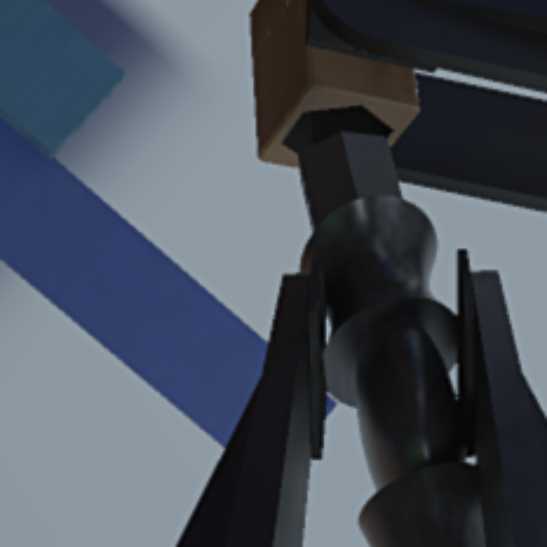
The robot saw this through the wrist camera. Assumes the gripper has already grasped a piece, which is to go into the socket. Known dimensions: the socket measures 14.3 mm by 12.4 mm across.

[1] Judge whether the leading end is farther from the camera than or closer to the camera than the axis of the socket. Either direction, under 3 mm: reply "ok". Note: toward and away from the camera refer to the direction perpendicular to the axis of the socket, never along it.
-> Closer

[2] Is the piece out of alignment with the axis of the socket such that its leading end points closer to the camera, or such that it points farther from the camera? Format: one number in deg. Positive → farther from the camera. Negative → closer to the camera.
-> -2.9

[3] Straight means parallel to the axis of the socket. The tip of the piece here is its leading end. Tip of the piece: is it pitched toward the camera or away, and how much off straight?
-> Toward, 2.9°

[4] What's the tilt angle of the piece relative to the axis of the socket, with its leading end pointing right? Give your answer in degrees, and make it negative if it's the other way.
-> -7.5

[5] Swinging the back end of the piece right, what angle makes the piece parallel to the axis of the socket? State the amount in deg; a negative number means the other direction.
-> -7.5

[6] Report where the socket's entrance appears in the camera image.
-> [337, 136]

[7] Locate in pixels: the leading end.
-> [342, 157]

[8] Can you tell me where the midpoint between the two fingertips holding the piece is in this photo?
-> [391, 320]

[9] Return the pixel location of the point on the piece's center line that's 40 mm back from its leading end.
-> [421, 472]

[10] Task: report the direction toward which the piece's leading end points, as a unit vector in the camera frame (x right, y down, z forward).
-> [-0.23, -0.87, 0.43]

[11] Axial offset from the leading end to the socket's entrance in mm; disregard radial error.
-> 7.2 mm

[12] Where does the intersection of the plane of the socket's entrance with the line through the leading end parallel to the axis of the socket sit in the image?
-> [337, 107]
